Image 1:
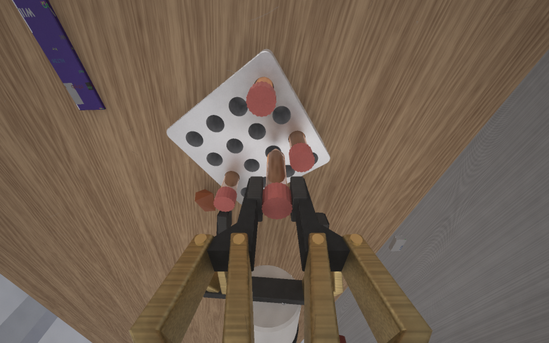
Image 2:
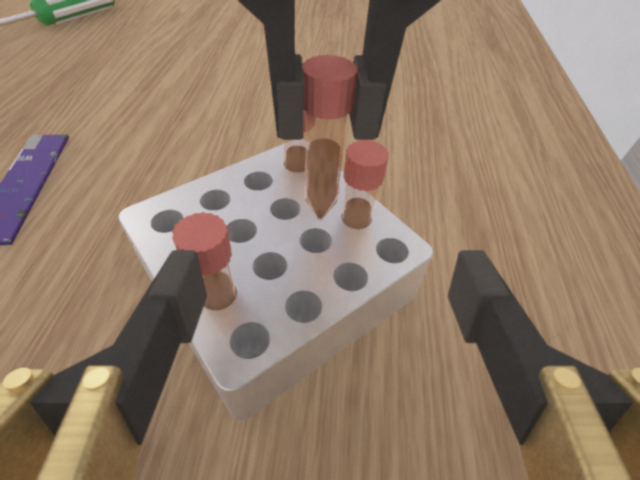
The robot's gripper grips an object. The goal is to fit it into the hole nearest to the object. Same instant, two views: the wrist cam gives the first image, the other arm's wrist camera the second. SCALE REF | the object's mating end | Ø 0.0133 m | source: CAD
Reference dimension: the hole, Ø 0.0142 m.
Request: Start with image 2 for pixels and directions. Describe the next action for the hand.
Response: Move the object 1.3 mm to the left and 6.5 mm toward the viewer. Then push it straight in.
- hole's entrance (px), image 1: [273, 152]
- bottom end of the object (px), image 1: [275, 150]
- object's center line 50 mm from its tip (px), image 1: [276, 190]
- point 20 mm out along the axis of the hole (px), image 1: [273, 165]
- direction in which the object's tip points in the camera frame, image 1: [0.00, -0.58, 0.81]
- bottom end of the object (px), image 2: [320, 217]
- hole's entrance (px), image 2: [315, 240]
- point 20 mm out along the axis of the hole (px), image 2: [317, 207]
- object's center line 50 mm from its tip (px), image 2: [326, 112]
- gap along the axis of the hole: 7.5 mm
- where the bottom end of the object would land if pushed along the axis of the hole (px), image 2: [319, 229]
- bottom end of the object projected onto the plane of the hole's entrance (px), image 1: [275, 146]
